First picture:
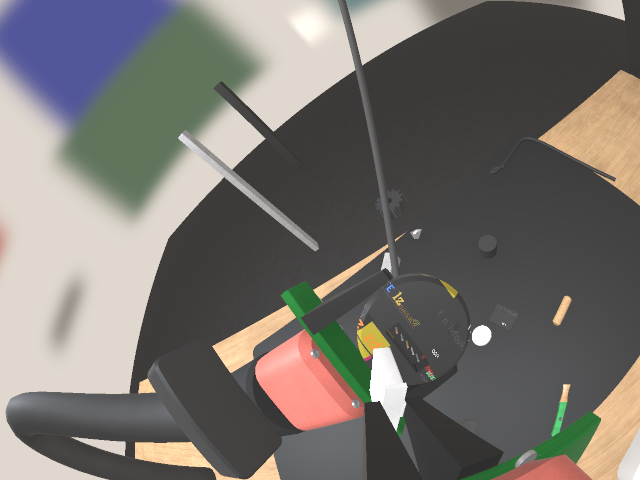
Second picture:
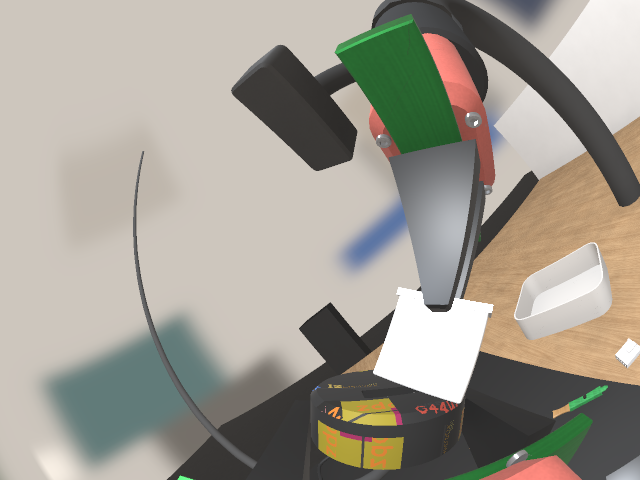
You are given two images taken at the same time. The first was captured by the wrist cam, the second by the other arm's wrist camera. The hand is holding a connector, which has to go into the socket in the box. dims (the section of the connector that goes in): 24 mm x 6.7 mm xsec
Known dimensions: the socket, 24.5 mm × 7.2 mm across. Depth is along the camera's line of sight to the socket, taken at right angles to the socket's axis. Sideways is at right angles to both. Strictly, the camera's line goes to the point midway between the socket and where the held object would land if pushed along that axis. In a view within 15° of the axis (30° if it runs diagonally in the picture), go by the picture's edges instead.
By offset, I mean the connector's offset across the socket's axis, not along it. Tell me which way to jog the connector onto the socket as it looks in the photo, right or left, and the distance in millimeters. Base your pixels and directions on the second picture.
Left, 4 millimeters
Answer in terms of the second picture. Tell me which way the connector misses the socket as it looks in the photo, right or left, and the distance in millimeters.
Right, 4 millimeters
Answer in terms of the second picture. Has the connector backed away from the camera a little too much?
No
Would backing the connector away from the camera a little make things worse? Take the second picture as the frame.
No
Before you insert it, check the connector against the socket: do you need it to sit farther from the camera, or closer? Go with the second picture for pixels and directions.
Farther
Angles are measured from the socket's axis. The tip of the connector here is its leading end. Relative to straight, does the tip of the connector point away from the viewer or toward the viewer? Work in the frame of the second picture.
toward
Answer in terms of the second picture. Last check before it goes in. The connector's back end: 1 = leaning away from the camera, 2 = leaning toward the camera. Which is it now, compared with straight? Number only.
1
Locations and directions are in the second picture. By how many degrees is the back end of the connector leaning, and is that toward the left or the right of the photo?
19°, toward the right.
